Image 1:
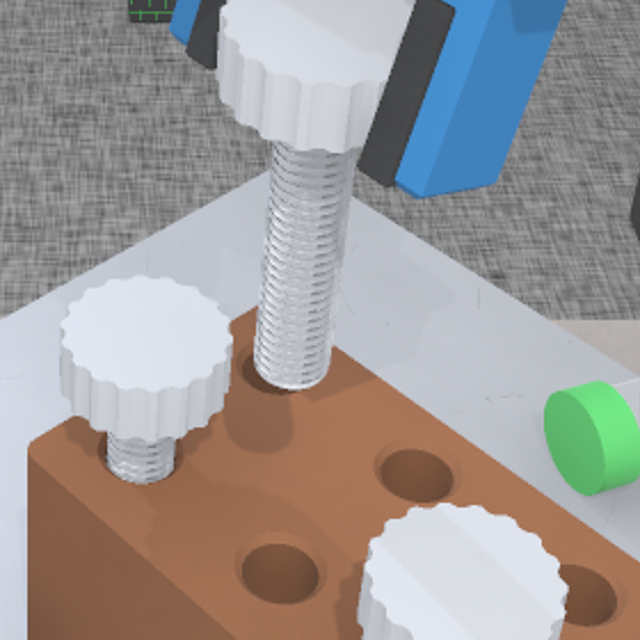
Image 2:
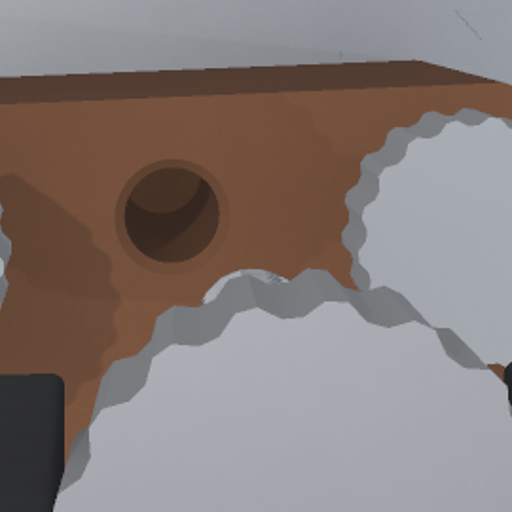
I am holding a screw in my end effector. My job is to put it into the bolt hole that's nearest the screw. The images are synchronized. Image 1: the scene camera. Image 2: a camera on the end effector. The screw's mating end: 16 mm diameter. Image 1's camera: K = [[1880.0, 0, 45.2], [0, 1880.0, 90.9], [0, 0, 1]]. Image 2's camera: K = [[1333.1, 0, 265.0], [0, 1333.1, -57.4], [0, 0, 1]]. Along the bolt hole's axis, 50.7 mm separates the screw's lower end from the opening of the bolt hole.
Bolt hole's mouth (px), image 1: (280, 567)
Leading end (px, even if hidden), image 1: (291, 363)
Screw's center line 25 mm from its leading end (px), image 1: (300, 277)
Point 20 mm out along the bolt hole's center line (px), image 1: (287, 504)
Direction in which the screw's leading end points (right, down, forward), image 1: [0.01, 0.77, 0.63]
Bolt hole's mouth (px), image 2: (172, 216)
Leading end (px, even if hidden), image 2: (251, 324)
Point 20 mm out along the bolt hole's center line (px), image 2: (178, 238)
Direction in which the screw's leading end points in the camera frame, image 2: [-0.06, 0.09, 0.99]
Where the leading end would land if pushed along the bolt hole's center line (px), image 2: (222, 250)
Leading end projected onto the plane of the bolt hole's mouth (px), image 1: (273, 530)
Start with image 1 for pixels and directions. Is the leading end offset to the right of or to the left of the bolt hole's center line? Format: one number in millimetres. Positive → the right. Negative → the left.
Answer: -2.5
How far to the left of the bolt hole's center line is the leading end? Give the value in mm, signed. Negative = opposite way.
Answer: +2.5
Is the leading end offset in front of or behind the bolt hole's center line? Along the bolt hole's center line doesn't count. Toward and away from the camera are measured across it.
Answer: Behind
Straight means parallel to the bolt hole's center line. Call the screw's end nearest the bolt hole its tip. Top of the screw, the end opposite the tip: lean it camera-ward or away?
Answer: Away
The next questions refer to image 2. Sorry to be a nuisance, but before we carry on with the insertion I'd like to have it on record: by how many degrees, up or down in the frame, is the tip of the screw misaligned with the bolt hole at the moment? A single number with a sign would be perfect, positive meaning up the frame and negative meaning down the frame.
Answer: -3°
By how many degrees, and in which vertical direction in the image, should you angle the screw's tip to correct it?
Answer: 3° up
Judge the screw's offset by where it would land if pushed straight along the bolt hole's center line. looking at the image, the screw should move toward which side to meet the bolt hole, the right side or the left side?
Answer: the left side
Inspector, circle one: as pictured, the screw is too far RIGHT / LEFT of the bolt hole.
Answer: Right
